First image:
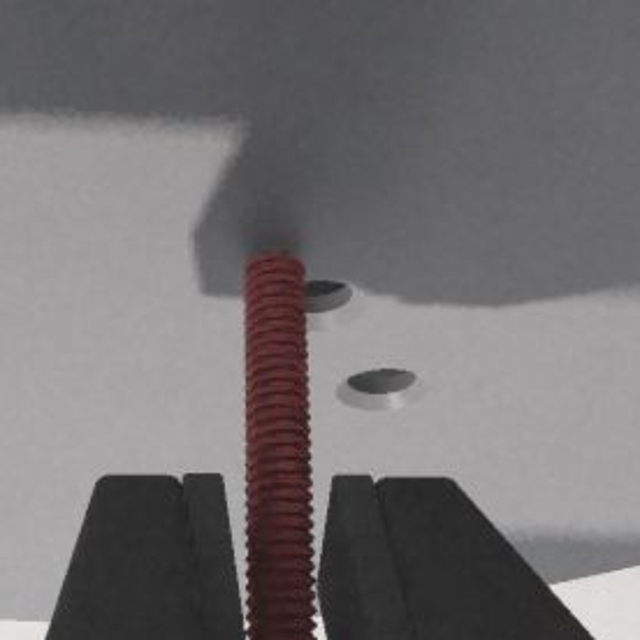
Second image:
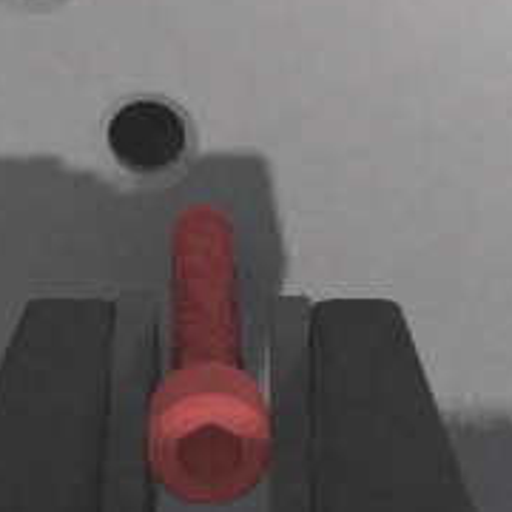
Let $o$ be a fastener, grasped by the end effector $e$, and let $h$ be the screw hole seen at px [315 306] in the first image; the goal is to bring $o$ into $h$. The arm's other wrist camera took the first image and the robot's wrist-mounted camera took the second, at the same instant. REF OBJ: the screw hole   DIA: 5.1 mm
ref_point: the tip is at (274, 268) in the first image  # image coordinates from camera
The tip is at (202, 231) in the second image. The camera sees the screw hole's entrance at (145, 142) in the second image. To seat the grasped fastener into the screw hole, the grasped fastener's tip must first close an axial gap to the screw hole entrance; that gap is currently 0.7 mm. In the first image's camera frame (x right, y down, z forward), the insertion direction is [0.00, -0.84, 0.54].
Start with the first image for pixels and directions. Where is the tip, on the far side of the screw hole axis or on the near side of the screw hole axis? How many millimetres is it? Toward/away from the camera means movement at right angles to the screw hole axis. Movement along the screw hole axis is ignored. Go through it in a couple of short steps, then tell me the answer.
The first image: tip at (274, 268), screw hole at (315, 306)
The second image: tip at (202, 231), screw hole at (145, 142)
Let g be the gap along the axis, d the offset away from the first image's camera, and s the offset to the right in the first image
s ≈ -2.5 mm
In the first image it looks -2.6 mm out along the axis: 0.87 g + 0.49 d + 0.01 s = -2.6
In the second image it looks 5.3 mm out along the axis: 0.34 g - 0.89 d + 0.3 s = 5.3
Solving: g = 0.7 mm, d = -6.5 mm
Answer: Near side, 6.5 mm
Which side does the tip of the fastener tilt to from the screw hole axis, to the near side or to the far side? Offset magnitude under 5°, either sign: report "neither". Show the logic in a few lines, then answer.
Tip at (274, 268)
20 mm back along its center line: (280, 574)
If it were straight, that would be at (289, 575)
The difference has a component of 0.9 px to the near side
At about 6.1 px/mm, that's 0.9 / 6.1 = 0.1 mm
Its back end leans asin(0.1 / 20) = 0° that way
Answer: neither
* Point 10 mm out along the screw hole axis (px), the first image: (323, 444)
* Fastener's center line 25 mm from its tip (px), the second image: (208, 417)
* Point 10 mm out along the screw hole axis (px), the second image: (138, 198)
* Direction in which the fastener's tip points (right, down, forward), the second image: [-0.03, -0.28, 0.96]
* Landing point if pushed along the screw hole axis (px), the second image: (202, 227)
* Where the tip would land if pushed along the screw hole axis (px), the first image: (274, 258)
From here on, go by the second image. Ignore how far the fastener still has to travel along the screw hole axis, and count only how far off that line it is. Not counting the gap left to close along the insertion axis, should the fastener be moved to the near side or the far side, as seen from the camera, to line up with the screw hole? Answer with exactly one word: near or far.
near
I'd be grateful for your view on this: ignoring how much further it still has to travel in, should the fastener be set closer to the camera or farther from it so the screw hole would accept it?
closer
